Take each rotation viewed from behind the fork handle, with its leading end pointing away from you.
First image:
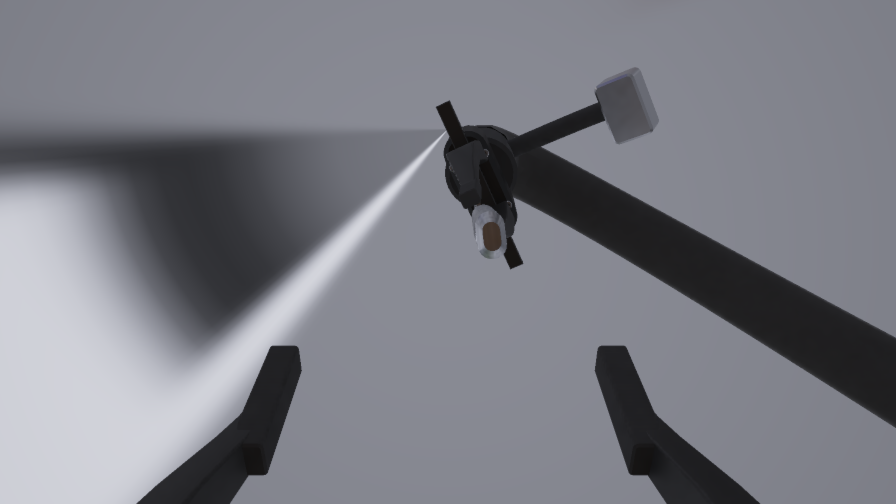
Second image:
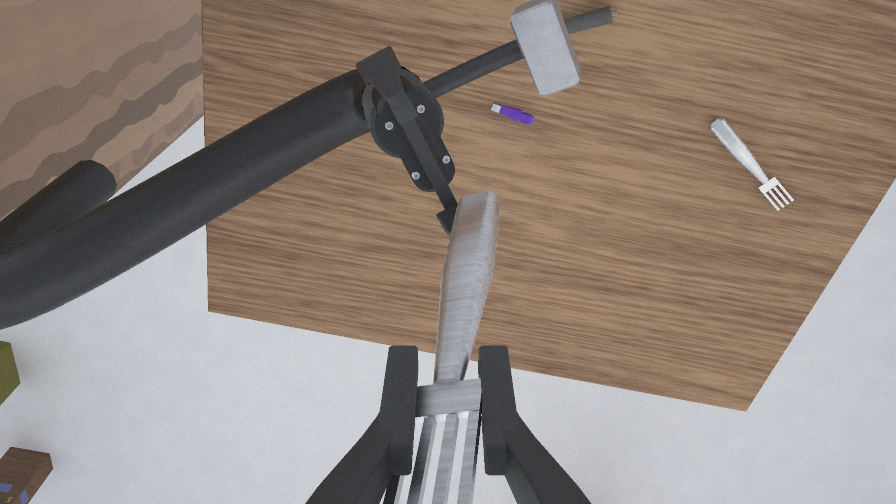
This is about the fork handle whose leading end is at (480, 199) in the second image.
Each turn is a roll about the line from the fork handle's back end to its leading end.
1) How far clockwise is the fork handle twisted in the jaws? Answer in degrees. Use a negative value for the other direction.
-17.6

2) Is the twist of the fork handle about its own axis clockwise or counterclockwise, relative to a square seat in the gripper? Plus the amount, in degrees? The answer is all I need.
Counterclockwise, 17.6°
